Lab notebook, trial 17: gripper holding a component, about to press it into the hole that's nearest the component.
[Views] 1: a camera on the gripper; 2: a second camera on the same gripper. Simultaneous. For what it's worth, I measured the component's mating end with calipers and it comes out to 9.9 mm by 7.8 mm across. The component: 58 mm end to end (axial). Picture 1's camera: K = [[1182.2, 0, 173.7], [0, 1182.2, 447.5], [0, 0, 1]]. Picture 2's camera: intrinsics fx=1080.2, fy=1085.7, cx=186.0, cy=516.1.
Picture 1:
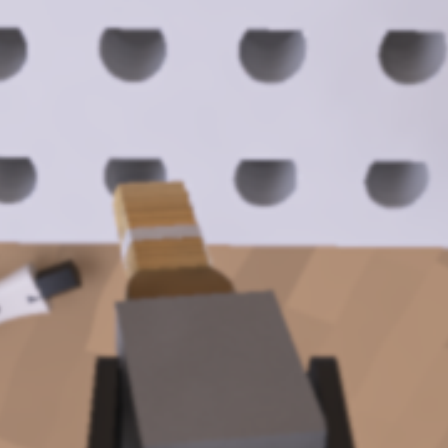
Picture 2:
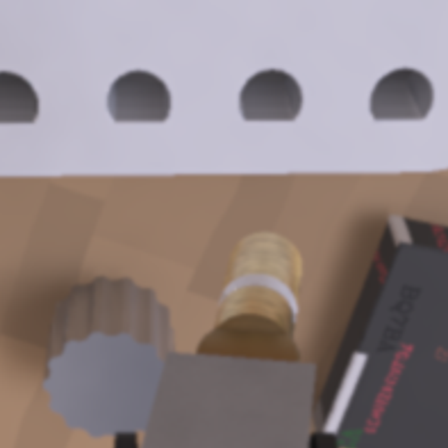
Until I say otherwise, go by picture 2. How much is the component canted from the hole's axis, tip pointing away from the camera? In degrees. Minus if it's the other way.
3
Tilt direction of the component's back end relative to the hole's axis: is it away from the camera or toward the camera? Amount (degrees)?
toward, 3 degrees
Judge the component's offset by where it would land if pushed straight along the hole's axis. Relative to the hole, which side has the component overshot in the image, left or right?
Left
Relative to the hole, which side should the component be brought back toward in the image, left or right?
Right
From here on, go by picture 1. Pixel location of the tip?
(150, 201)
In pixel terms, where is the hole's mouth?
(132, 49)
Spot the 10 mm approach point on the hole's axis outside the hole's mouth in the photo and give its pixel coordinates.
(129, 71)
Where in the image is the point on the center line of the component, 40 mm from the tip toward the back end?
(200, 386)
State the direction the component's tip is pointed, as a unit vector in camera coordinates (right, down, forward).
[-0.14, -0.63, 0.77]
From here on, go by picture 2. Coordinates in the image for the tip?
(265, 264)
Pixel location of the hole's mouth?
(270, 101)
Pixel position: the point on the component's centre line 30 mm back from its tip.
(243, 389)
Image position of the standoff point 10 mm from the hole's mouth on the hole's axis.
(275, 125)
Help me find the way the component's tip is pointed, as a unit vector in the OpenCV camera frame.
[0.14, -0.66, 0.74]
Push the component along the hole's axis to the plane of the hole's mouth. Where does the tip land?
(241, 102)
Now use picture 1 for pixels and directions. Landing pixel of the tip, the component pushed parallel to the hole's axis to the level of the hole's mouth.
(163, 49)
